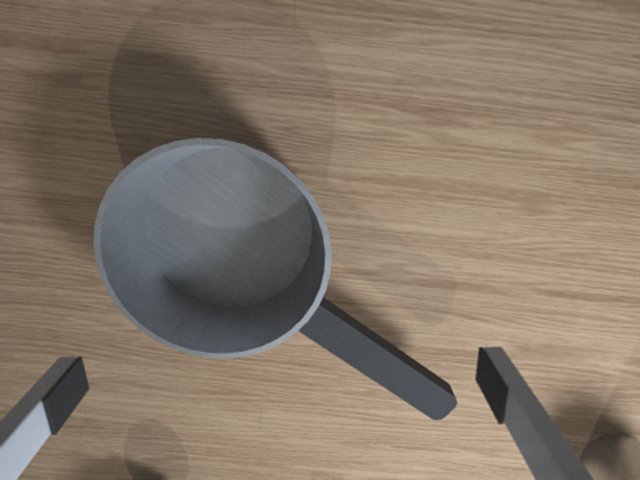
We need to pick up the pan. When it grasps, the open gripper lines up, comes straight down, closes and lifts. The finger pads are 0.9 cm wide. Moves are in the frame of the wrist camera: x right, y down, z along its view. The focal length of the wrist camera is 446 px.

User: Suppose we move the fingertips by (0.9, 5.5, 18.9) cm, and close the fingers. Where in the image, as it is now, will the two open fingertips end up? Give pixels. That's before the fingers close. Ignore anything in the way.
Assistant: (249, 370) and (390, 367)

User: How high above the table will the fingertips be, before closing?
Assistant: 3.0 cm

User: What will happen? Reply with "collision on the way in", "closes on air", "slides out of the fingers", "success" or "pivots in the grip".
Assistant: collision on the way in

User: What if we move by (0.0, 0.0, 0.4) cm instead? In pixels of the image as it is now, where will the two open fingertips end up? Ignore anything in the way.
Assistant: (94, 368) and (471, 359)

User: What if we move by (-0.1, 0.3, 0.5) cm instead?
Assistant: (93, 377) and (467, 368)

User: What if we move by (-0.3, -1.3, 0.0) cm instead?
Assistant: (74, 319) and (464, 310)

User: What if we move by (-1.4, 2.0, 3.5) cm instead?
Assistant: (100, 402) and (395, 395)

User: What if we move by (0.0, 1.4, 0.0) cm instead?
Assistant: (86, 430) and (476, 421)

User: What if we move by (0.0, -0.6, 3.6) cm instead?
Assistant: (145, 319) and (437, 312)
